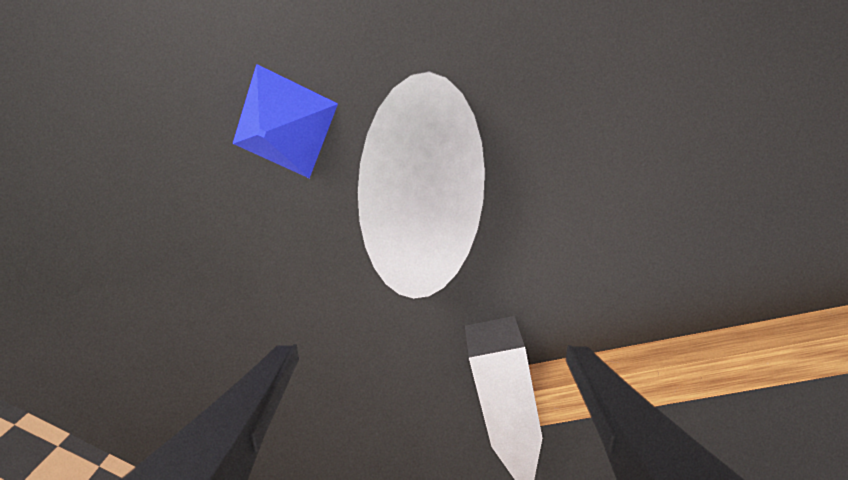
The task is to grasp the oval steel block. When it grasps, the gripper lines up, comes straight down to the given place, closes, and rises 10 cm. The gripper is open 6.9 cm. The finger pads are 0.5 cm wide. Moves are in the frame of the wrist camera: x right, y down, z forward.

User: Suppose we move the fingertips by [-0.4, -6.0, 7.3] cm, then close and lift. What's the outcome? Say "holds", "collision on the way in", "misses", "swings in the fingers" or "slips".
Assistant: holds

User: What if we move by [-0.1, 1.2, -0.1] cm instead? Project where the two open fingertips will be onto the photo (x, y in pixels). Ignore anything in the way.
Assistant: [293, 398] and [564, 400]

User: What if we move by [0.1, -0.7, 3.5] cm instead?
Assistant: [331, 303] and [534, 304]
